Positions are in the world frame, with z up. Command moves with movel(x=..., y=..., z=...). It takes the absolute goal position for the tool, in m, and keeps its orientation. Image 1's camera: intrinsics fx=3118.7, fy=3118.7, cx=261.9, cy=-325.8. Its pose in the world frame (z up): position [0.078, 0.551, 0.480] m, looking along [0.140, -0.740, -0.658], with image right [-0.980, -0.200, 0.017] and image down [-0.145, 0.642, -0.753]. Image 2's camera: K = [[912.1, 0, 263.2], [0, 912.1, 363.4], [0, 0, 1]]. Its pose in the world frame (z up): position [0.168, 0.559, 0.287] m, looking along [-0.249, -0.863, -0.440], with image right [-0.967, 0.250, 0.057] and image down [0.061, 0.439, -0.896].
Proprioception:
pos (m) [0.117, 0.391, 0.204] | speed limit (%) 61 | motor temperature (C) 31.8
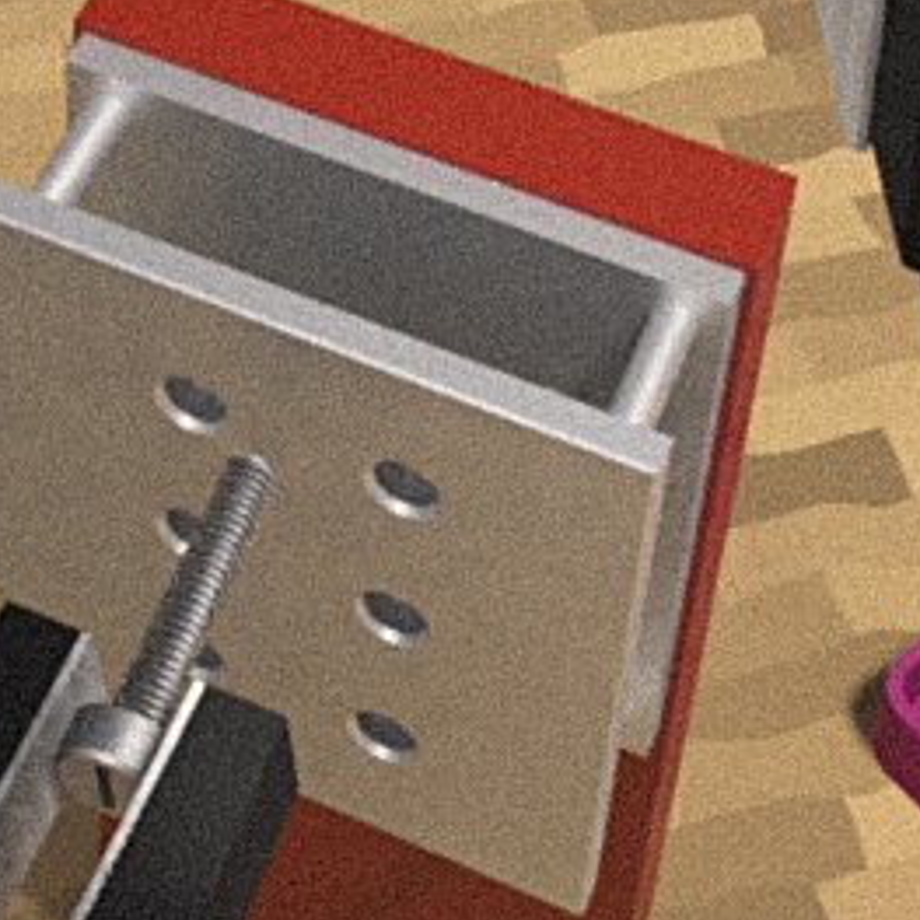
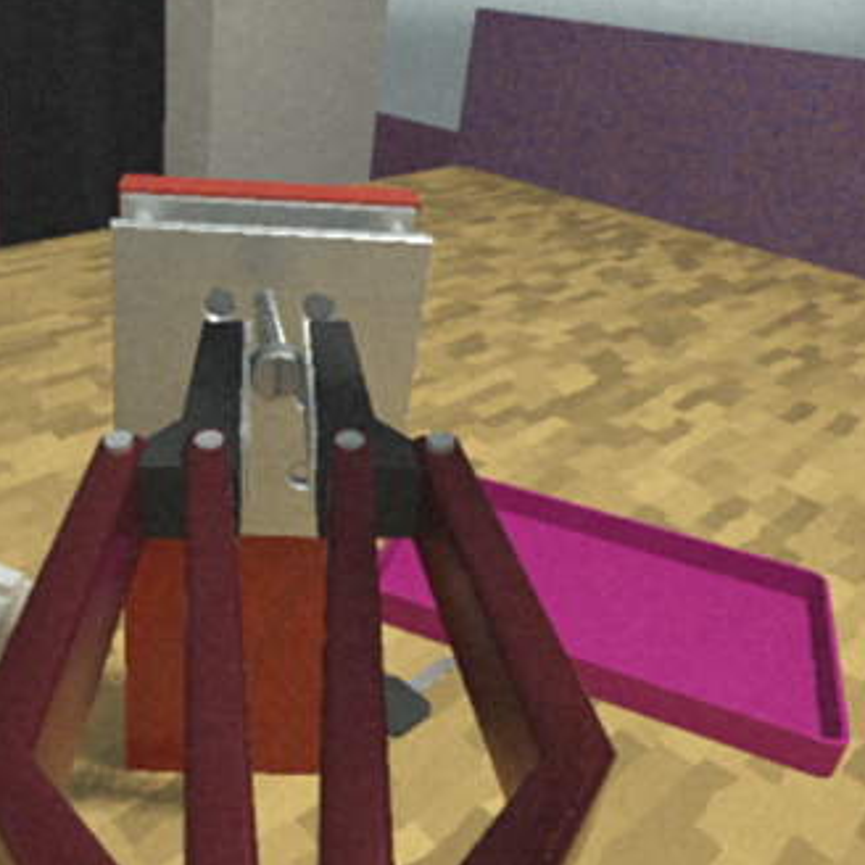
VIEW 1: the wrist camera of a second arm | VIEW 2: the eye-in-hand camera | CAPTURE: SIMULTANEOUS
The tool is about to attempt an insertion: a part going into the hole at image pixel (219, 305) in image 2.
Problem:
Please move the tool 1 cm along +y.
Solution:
movel(x=0.117, y=0.401, z=0.204)
